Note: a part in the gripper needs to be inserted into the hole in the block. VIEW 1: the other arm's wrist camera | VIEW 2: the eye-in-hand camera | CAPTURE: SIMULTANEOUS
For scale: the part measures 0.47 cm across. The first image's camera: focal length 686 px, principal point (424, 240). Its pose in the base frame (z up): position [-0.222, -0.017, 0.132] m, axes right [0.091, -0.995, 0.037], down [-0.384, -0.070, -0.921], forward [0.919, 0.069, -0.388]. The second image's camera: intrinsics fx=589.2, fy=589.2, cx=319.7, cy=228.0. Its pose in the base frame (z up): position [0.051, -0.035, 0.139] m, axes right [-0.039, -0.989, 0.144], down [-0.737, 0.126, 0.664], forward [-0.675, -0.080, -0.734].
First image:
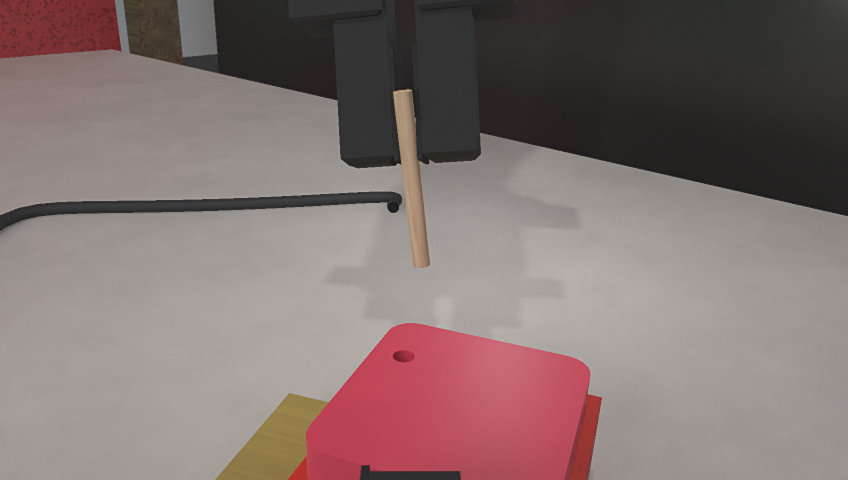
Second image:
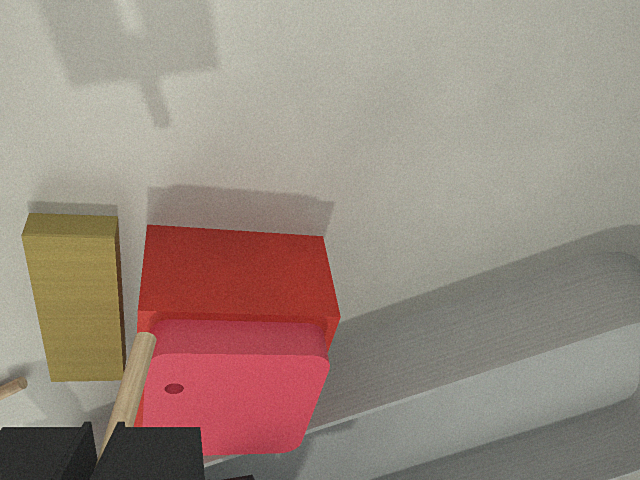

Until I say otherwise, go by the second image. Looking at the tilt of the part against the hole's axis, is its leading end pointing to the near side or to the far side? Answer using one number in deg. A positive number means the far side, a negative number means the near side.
+0.2
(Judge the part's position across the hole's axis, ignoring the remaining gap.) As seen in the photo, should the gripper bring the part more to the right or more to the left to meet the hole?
It should bring it more to the right.
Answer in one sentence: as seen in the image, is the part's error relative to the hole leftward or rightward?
Its error is leftward.
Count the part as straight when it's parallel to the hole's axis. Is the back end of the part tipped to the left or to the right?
left
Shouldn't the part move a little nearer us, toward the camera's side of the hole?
No
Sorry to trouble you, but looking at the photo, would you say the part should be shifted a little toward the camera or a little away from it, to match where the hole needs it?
away
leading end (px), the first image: (421, 264)
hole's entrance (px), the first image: (403, 356)
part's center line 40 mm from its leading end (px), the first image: (405, 117)
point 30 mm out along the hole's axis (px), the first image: (407, 236)
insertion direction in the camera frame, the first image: [-0.04, 0.92, 0.39]
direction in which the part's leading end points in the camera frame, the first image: [0.10, 0.94, 0.34]
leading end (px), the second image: (145, 338)
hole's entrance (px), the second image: (174, 388)
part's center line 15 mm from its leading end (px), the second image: (129, 396)
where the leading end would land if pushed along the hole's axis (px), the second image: (148, 310)
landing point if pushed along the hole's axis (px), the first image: (420, 292)
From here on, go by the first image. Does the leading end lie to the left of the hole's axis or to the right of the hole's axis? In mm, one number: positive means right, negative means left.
+3.7
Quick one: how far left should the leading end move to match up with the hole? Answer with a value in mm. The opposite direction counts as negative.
+3.7
